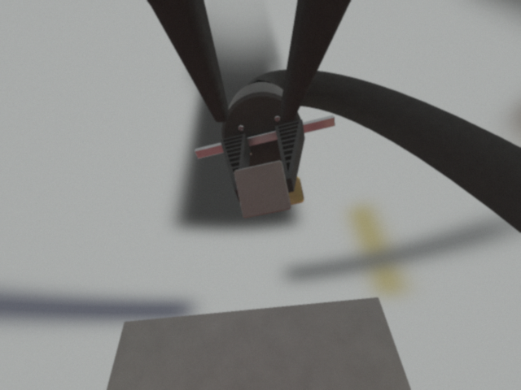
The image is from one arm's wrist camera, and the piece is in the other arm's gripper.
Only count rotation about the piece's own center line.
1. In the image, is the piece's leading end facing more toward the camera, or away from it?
Toward

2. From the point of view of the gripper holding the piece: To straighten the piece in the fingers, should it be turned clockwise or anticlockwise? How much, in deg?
0°

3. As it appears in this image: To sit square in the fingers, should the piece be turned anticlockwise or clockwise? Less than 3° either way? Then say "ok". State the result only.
ok
